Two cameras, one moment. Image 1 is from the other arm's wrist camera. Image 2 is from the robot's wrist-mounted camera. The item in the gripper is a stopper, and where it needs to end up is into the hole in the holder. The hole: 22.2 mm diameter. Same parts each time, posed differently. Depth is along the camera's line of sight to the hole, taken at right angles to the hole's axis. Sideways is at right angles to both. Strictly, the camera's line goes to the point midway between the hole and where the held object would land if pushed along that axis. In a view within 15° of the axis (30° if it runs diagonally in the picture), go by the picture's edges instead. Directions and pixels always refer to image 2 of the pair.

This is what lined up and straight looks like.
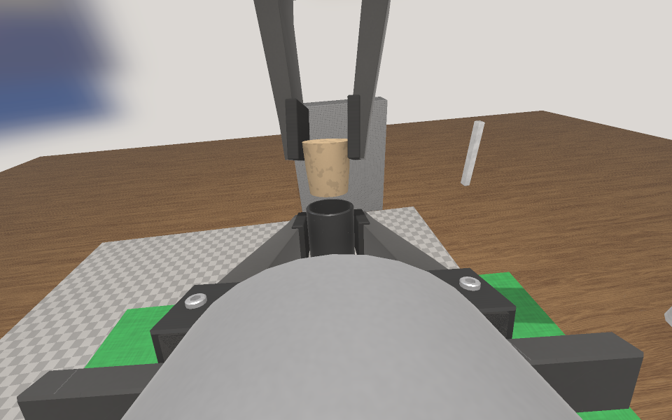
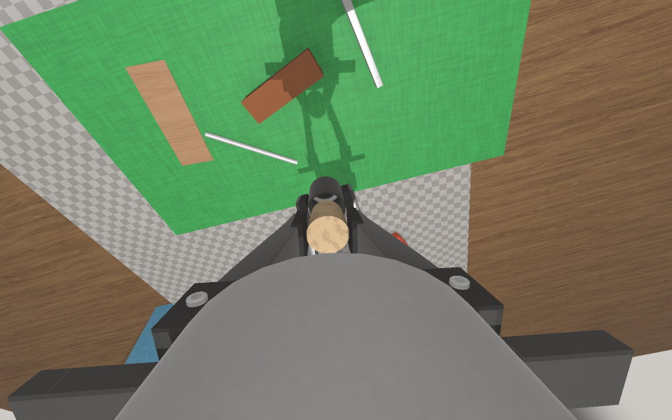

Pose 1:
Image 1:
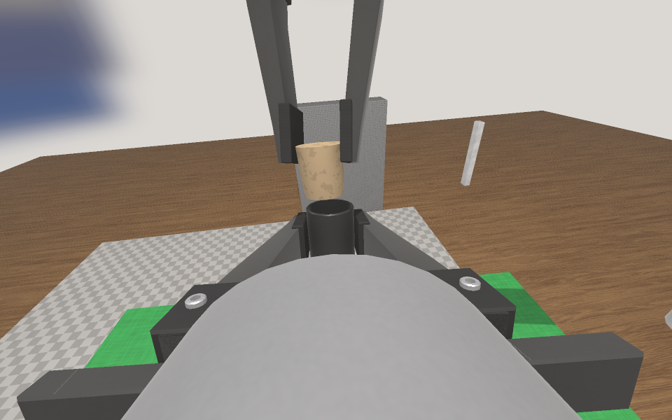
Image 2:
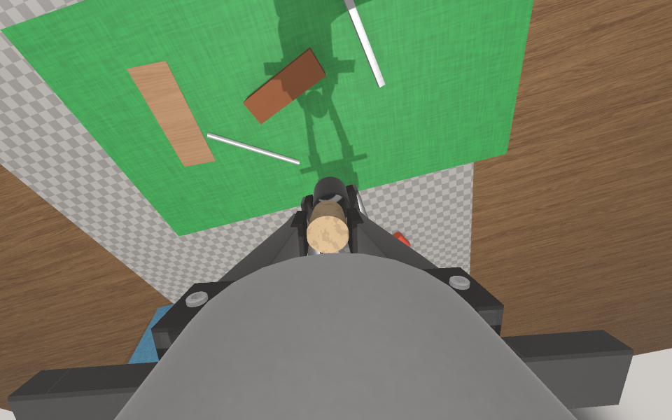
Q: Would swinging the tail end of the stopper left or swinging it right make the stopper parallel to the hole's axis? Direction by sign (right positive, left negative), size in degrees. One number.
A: 2.0
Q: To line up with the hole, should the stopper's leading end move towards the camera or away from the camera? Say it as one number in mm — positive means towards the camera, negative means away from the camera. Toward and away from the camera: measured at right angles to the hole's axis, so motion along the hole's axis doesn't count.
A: -0.2
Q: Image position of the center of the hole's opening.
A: [331, 210]
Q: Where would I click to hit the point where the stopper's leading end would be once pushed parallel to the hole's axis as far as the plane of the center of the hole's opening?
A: [327, 210]
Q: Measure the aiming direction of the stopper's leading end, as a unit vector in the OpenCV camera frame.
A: [-0.02, -0.42, 0.91]

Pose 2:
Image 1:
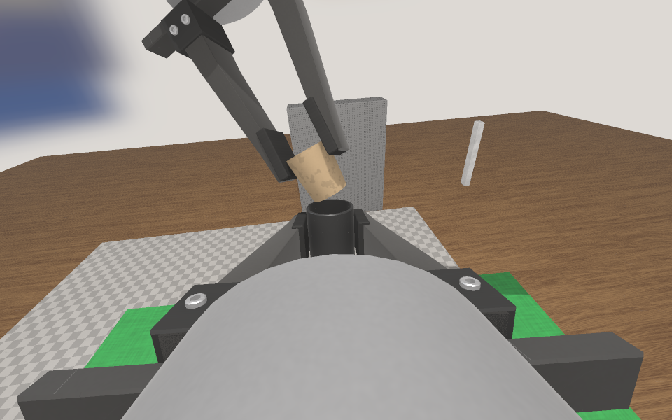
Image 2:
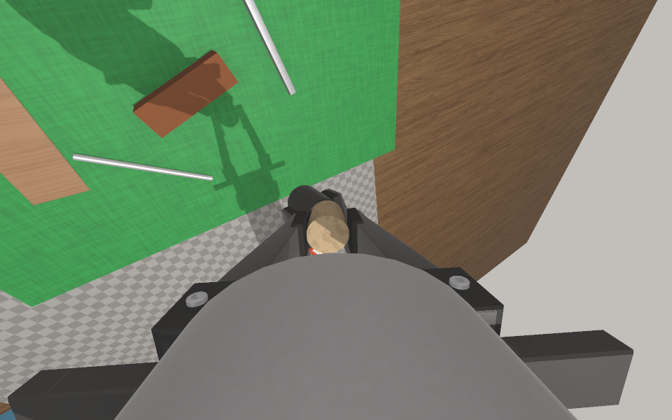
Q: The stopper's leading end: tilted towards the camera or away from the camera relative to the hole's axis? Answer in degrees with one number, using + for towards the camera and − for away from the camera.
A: -18.6
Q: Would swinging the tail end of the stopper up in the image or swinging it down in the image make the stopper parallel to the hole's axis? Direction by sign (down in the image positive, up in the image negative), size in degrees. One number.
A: -19.6
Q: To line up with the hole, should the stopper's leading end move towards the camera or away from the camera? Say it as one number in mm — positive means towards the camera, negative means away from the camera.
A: -3.0
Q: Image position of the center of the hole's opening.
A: [322, 216]
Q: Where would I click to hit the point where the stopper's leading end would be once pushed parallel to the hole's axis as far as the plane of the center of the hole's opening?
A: [322, 211]
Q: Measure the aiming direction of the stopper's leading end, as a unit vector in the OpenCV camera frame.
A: [-0.06, -0.42, 0.91]

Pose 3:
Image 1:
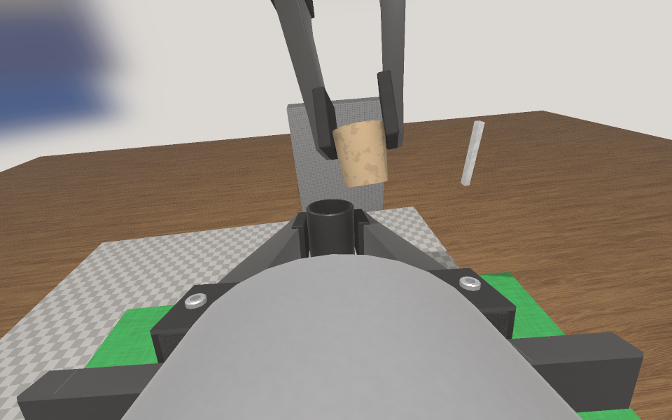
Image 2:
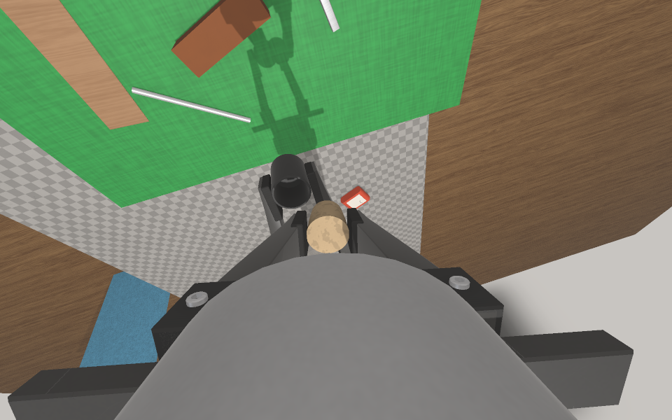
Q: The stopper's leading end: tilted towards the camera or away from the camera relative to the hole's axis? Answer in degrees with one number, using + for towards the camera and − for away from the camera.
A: -13.5
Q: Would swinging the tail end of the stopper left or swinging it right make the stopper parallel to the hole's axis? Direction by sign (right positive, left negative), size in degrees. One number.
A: 7.5
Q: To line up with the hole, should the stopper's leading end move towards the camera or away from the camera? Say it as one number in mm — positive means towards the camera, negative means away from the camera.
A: 11.7
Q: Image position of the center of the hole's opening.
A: [291, 193]
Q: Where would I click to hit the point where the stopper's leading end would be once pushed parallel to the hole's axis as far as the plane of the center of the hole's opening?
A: [322, 201]
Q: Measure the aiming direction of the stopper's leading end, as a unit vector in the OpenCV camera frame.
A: [-0.06, -0.42, 0.91]

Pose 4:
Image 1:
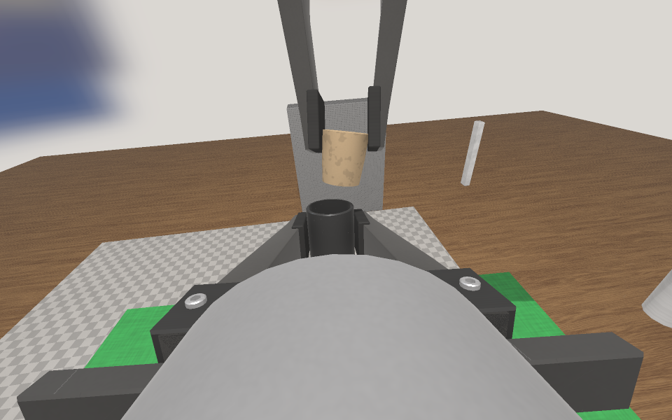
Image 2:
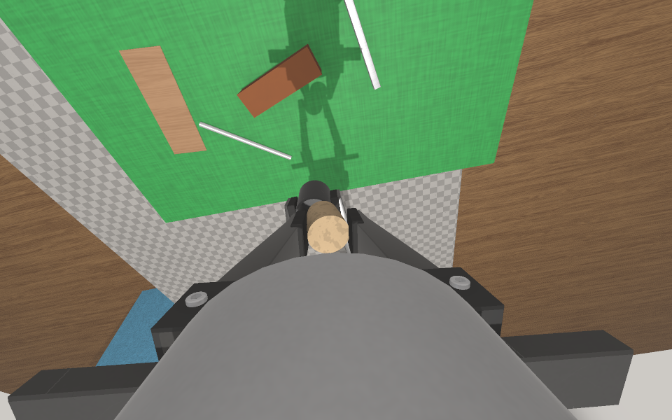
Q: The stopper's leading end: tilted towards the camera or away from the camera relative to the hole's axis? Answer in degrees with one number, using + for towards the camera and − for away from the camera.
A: -2.8
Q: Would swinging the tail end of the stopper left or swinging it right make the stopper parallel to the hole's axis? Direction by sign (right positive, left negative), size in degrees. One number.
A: -7.6
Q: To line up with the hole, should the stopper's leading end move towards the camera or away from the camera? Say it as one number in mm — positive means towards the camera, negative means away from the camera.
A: -5.4
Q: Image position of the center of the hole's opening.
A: [314, 214]
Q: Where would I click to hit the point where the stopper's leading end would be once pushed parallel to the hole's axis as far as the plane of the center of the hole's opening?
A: [322, 206]
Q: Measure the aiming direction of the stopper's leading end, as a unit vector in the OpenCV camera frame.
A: [-0.19, -0.40, 0.90]
